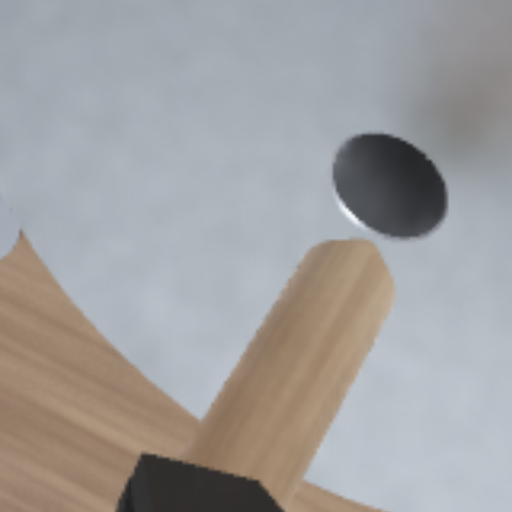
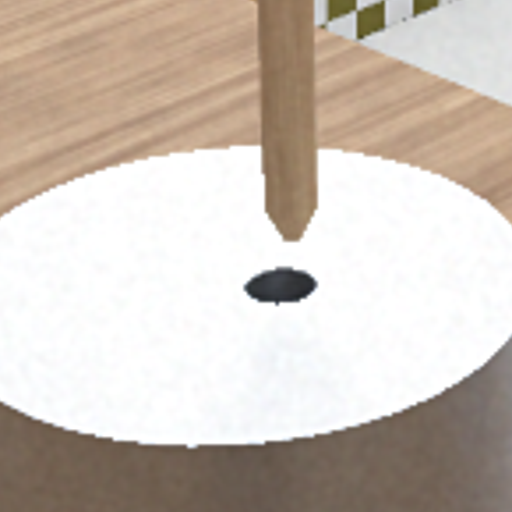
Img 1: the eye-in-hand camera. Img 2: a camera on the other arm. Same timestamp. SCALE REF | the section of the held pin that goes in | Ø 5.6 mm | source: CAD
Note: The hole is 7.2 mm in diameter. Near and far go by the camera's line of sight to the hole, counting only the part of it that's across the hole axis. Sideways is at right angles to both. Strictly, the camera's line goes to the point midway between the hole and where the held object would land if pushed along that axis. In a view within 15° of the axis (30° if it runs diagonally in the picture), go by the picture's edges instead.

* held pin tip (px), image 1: (363, 253)
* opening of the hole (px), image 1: (387, 187)
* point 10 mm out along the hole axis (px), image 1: (319, 283)
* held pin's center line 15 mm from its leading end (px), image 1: (278, 402)
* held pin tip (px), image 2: (292, 238)
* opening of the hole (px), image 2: (281, 285)
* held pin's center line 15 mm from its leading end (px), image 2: (288, 97)
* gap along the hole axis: 0.5 cm
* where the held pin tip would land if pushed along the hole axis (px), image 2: (292, 285)
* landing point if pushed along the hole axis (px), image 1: (398, 204)

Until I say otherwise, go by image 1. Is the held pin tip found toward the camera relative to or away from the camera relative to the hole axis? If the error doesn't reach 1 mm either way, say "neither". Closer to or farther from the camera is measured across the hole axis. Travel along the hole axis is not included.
neither

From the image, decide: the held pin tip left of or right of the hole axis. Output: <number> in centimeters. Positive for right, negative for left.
0.1

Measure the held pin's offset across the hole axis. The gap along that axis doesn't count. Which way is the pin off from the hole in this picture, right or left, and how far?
Right, 1 mm

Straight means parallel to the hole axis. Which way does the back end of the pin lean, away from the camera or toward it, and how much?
Toward the camera, 7 degrees.

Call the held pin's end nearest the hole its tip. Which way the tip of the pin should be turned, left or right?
It should be turned to the right.

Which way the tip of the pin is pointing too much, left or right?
It points too much to the left.

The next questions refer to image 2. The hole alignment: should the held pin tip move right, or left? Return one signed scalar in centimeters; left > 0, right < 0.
0.1
